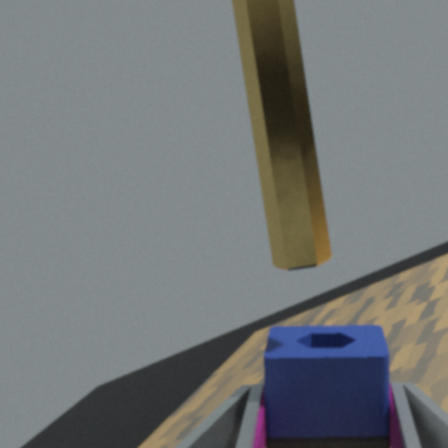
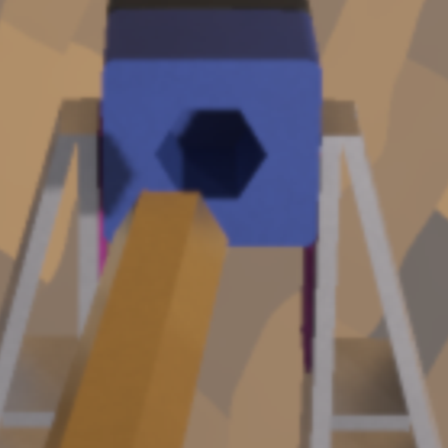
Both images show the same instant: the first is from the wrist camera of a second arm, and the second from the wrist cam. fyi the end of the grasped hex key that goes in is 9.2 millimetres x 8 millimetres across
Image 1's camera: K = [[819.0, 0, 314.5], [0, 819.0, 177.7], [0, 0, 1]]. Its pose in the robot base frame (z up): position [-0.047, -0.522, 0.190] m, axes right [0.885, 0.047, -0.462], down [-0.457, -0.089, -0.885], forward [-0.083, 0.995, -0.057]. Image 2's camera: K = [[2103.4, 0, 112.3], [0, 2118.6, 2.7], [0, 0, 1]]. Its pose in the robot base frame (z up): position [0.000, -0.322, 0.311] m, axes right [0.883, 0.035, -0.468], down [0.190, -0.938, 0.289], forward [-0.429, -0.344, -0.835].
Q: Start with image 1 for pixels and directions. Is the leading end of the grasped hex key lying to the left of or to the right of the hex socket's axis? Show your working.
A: Leading end at (303,264), hex socket at (326,340)
Gap along the axis ≈ 12.4 mm
Pushed straight in, it lands at (304,343)
Its miss has a component of 21.8 px to the left
Scale that way ≈ 6.39 px/mm
Offset = 21.8 / 6.39 = 3.4 mm
Answer: left

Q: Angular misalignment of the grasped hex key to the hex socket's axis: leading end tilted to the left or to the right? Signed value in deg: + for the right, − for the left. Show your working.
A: Leading end at (303,264)
30 mm back along its center line: (273,70)
If it were straight, that would be at (299,68)
The difference has a component of 25.7 px to the left
At about 6.63 px/mm, that's 25.7 / 6.63 = 3.9 mm
Its back end leans asin(3.9 / 30) = 7° that way, so its leading end points to the right
Answer: 7

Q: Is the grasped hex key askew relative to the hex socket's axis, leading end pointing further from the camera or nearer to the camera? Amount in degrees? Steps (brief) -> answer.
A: If it were straight, the grasped hex key would be seen about 79° from end-on
It's seen about 78° from end-on
Its back end leans 79 - 78 = 1° nearer to the camera, so its leading end points further from the camera
Answer: 1 degree further

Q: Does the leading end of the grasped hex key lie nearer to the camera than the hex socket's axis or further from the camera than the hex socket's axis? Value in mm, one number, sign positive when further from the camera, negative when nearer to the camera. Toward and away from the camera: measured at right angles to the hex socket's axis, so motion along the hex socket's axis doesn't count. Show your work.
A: Image 1: leading end at (303,264), hex socket at (326,340)
Image 2: leading end at (171,233), hex socket at (211,154)
Let g be the gap along the axis, d the offset away from image 1's camera, and s the offset to the right in image 1
s ≈ -3.4 mm
In image 1 it looks 11.6 mm out along the axis: 0.96 g + 0.28 d = 11.6
In image 2 it looks 6.2 mm out along the axis: 0.41 g - 0.91 d + 0.04 s = 6.2
Solving: g = 12.5 mm, d = -1.3 mm
Answer: -1.3
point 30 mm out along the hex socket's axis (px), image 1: (323,149)
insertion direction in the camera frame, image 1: [0.02, 1.00, 0.09]
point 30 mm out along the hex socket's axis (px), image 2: (219,325)
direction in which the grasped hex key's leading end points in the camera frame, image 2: [0.15, -0.35, 0.92]
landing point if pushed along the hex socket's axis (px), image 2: (171,169)

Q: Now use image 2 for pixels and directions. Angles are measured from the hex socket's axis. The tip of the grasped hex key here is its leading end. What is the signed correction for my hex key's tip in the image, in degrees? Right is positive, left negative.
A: -7°

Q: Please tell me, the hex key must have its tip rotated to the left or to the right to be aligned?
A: To the left.
